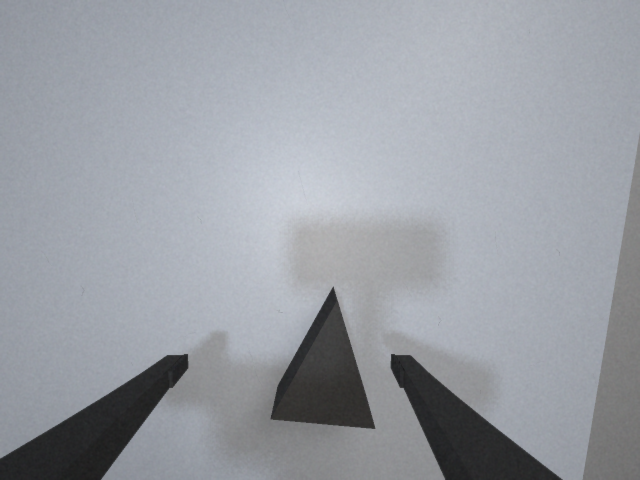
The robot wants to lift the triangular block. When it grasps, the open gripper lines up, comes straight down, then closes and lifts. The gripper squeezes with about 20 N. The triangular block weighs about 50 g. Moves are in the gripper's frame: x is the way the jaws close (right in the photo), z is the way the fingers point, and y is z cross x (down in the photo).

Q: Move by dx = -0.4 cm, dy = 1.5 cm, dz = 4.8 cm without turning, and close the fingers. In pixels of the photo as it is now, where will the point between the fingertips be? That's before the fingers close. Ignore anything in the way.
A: (288, 350)

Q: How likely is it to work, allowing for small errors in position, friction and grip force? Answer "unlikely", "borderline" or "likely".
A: likely
